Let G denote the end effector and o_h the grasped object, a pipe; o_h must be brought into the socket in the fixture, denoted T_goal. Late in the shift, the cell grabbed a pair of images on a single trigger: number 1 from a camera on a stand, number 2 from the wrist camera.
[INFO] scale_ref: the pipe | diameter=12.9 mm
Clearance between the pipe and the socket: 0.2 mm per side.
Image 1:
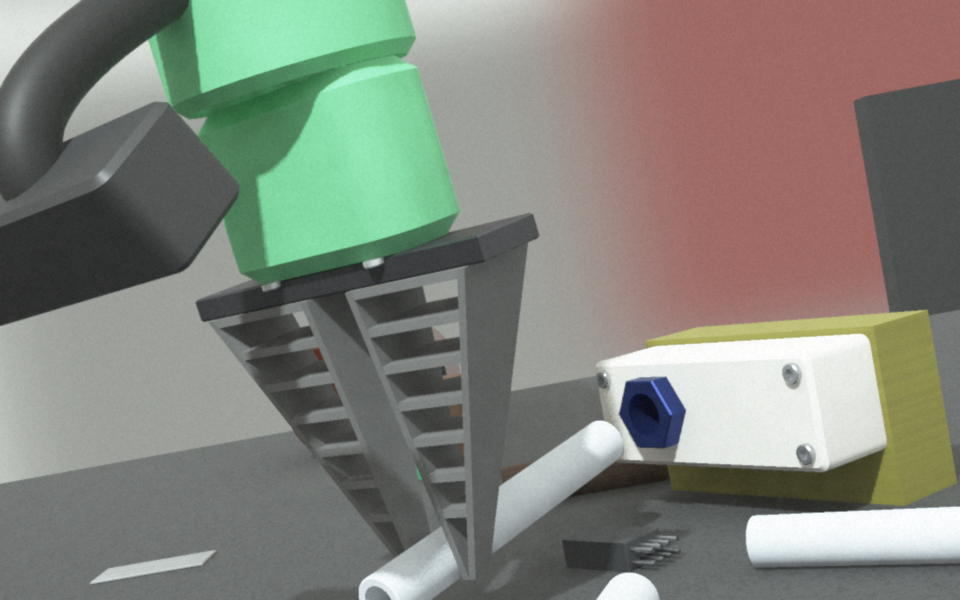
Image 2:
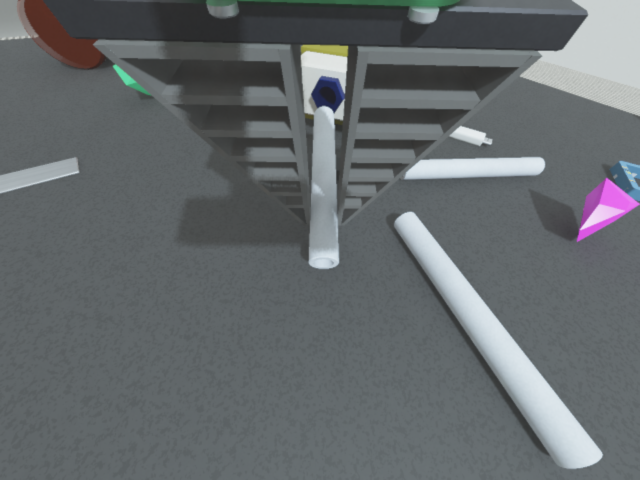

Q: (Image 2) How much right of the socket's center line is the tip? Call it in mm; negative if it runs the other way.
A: 4
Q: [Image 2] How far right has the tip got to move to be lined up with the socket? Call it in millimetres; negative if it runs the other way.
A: -4
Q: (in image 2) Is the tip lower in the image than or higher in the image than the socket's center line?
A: lower
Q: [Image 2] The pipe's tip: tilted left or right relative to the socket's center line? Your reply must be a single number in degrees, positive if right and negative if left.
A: -16.0
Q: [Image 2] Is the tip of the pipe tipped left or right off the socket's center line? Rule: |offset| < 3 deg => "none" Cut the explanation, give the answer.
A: left
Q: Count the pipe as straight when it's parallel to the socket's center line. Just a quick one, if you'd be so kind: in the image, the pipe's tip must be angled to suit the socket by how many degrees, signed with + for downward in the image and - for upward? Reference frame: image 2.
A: +8.6°
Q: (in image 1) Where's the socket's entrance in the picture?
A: (643, 414)
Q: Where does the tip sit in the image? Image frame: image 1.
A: (603, 441)
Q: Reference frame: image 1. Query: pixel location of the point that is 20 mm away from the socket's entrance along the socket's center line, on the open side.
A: (594, 429)
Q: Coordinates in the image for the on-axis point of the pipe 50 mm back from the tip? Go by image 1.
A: (508, 510)
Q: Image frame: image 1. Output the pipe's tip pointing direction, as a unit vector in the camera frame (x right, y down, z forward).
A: [0.57, -0.27, 0.77]
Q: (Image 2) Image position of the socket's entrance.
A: (326, 97)
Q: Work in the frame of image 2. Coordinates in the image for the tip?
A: (324, 116)
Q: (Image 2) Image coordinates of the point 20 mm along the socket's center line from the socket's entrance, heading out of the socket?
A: (318, 109)
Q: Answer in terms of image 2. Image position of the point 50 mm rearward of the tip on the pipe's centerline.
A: (323, 172)
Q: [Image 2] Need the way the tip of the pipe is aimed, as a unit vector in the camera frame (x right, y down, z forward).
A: [-0.01, -0.87, 0.50]
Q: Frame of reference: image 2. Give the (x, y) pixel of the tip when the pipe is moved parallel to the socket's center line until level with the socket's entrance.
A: (332, 103)
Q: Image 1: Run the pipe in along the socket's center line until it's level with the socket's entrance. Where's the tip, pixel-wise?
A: (655, 425)
